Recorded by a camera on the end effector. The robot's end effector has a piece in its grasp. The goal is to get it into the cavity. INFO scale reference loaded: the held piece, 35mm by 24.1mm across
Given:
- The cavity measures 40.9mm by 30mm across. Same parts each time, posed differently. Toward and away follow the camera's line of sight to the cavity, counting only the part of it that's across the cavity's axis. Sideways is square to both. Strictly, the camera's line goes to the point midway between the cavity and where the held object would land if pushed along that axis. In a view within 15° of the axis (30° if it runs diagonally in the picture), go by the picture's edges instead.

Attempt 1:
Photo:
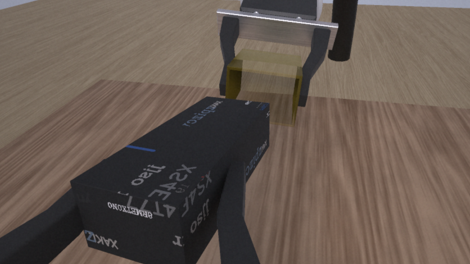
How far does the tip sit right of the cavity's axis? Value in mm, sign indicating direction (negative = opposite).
-8
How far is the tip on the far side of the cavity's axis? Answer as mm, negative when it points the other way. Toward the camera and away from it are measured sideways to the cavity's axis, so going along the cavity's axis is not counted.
7

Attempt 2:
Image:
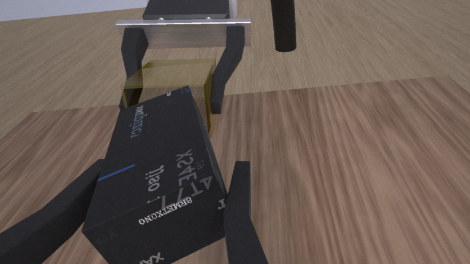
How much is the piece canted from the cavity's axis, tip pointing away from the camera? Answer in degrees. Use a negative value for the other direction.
9
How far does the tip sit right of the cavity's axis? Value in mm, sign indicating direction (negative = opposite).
0
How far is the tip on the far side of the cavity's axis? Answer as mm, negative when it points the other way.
0
